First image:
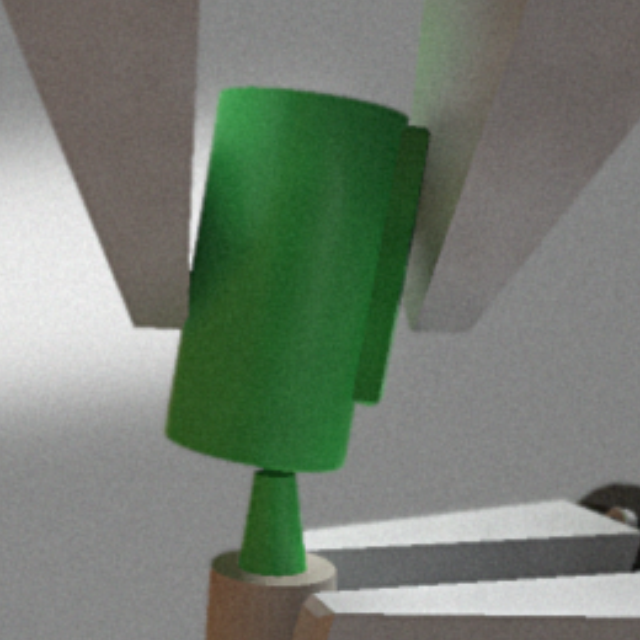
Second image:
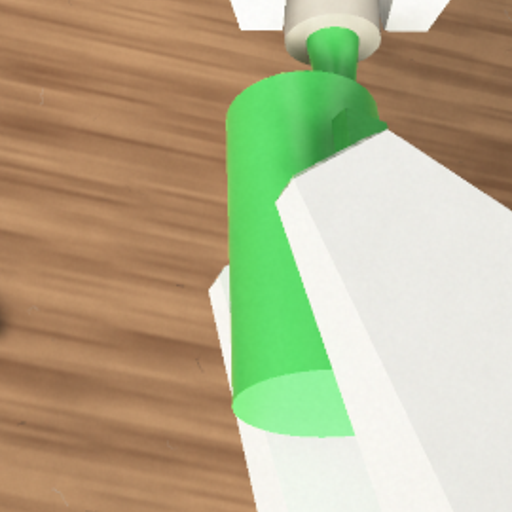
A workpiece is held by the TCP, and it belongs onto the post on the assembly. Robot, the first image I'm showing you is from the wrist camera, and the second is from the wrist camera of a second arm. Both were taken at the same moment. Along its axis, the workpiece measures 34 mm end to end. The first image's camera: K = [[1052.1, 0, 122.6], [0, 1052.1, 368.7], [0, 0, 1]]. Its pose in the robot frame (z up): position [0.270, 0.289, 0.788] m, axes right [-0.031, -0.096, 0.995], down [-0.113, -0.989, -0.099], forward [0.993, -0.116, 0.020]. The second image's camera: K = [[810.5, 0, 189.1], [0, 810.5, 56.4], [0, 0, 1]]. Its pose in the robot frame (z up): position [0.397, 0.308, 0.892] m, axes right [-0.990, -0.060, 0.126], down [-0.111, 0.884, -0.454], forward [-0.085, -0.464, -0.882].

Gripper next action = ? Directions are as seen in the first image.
Swing the workpiece's back end 8° left, pivoting on its leading end. Move the workpiece 2.3 mm right and 3.9 mm towards the camera. Then push it straight on.
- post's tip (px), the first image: (275, 472)
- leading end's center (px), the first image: (252, 449)
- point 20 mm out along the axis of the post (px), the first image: (280, 267)
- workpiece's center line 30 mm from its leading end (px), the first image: (305, 151)
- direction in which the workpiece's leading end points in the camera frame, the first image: [-0.16, 0.98, 0.12]
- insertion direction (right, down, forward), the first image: [-0.01, 0.99, 0.12]
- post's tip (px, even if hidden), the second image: (337, 104)
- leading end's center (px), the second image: (301, 118)
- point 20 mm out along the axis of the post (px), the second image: (349, 263)
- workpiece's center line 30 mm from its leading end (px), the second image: (325, 360)
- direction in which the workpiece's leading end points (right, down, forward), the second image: [0.01, -0.74, 0.67]
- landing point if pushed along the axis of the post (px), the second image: (300, 107)
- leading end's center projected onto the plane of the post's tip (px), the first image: (252, 463)

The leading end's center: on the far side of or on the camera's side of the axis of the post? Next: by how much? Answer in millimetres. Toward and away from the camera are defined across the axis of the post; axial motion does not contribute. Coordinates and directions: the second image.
far side, 0.3 mm
